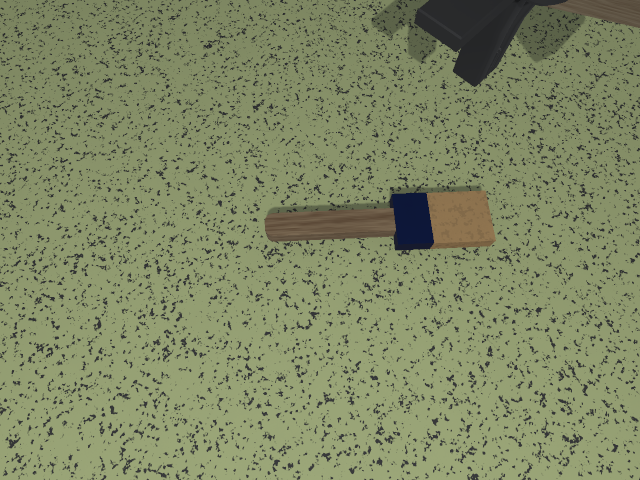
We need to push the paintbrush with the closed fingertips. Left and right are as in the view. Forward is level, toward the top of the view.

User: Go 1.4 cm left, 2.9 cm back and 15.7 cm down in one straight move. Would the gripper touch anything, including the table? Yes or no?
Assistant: Yes
